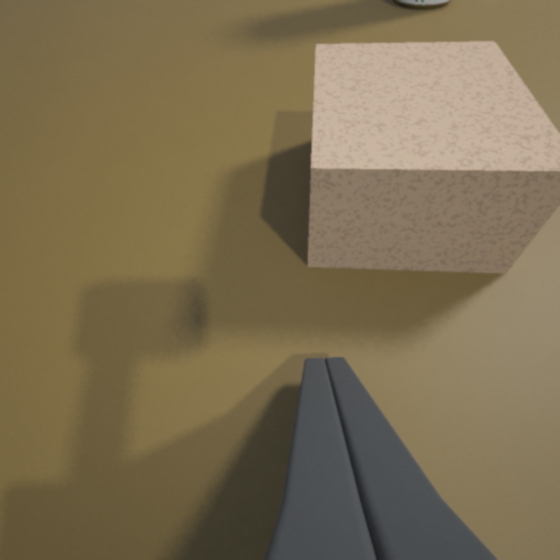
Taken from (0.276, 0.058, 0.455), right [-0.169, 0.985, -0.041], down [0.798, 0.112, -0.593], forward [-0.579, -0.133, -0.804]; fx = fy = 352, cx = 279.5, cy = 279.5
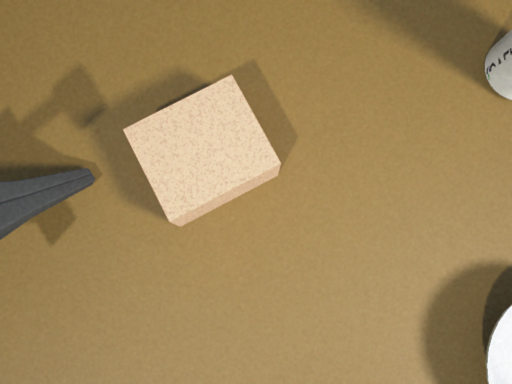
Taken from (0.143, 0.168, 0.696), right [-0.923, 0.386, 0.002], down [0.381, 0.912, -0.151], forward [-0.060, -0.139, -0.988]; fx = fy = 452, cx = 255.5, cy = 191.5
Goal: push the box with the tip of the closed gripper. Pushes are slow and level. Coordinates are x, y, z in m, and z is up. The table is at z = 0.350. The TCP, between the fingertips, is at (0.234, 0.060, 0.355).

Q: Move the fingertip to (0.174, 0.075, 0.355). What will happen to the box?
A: It slides along with almost no turn.
